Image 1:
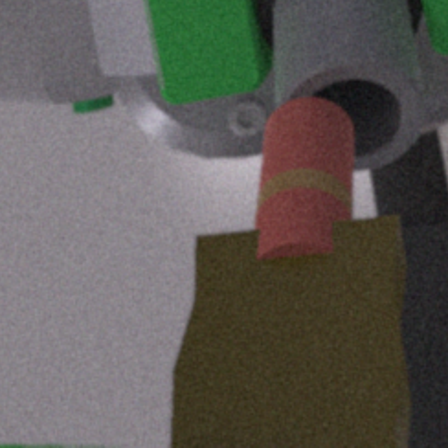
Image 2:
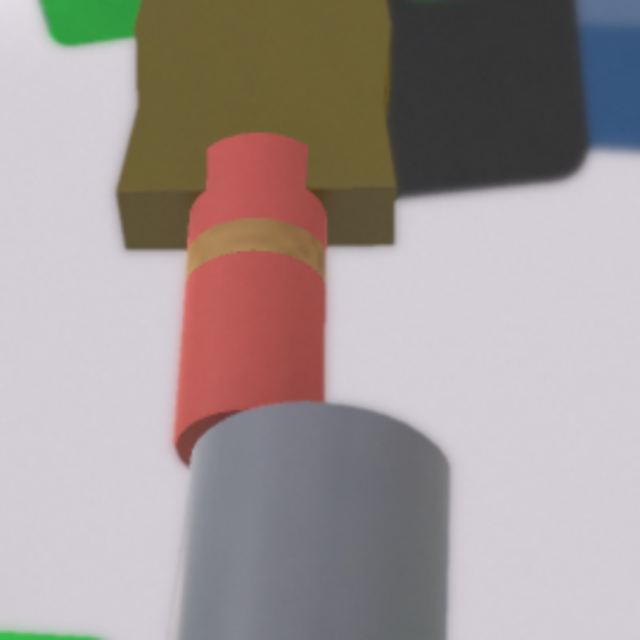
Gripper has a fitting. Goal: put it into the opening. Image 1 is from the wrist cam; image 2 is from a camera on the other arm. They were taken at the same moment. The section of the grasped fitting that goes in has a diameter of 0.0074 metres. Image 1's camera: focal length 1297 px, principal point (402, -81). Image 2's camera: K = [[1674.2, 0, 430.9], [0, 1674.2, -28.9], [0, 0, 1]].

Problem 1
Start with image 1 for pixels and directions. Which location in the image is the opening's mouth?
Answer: (351, 119)
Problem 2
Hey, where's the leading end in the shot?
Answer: (309, 131)
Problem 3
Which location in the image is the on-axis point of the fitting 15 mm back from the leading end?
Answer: (301, 262)
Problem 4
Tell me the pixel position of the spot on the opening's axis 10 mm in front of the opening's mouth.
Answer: (360, 206)
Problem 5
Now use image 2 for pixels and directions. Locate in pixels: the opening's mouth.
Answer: (322, 462)
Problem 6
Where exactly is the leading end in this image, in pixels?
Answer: (249, 449)
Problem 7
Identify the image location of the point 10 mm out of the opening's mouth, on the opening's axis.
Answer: (337, 284)
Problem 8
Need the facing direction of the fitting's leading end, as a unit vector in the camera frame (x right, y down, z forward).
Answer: [0.04, 0.69, -0.72]
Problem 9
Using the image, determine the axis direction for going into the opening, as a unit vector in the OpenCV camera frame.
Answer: [-0.03, 0.72, -0.69]
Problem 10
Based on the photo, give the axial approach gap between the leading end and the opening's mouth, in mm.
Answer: 0.5
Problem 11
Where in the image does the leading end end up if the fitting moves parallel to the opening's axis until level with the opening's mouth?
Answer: (248, 458)
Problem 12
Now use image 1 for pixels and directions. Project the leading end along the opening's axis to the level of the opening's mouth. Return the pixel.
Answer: (309, 127)
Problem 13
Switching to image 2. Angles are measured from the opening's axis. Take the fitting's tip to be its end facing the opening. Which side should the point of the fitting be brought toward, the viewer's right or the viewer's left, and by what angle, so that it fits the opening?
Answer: The viewer's left, 4.0°
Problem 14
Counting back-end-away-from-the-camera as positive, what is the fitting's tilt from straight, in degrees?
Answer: 3.3 degrees
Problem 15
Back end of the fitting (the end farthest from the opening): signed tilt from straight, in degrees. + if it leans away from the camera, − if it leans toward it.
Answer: 3.3°
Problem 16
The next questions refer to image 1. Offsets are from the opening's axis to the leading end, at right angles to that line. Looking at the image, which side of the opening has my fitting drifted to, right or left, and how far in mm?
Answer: Left, 3.5 mm
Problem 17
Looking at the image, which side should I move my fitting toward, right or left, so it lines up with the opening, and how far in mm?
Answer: Right, 3.5 mm
